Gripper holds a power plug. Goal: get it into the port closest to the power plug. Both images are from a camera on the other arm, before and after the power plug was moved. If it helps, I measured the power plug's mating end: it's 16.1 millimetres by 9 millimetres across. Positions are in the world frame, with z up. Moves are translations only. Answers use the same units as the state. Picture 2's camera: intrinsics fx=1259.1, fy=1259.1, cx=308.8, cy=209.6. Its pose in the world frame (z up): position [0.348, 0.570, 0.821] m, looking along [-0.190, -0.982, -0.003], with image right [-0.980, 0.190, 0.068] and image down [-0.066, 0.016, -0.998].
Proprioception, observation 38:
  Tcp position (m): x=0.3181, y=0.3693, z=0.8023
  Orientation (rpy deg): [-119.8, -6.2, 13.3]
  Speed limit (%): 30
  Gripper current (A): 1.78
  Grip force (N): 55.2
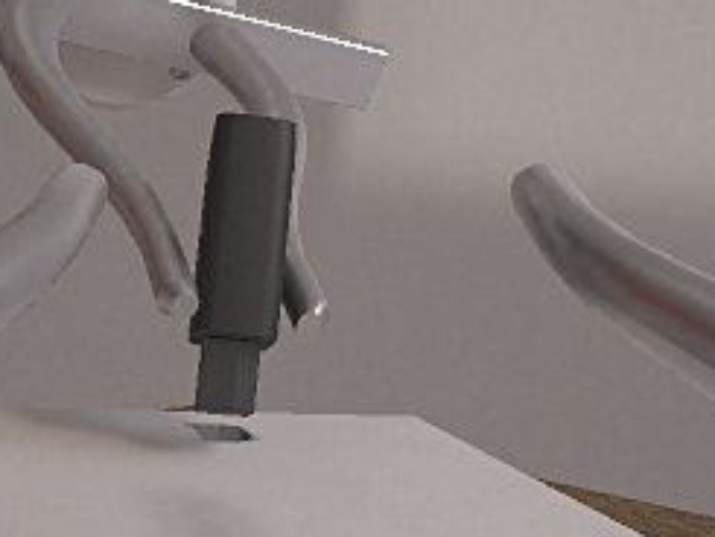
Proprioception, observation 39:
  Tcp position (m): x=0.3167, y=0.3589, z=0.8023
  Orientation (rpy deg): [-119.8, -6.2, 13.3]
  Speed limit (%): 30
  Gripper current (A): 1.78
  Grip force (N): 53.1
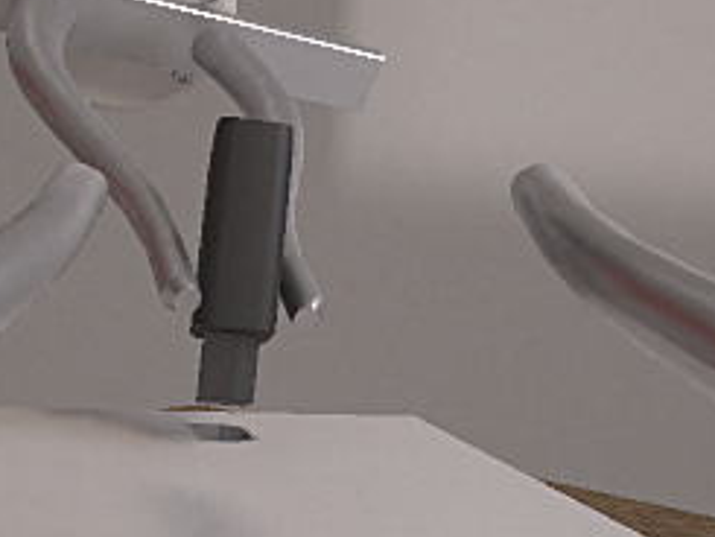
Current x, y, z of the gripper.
x=0.3167, y=0.3589, z=0.8023

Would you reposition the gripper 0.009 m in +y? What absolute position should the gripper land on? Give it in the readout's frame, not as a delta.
x=0.3167, y=0.3679, z=0.8023
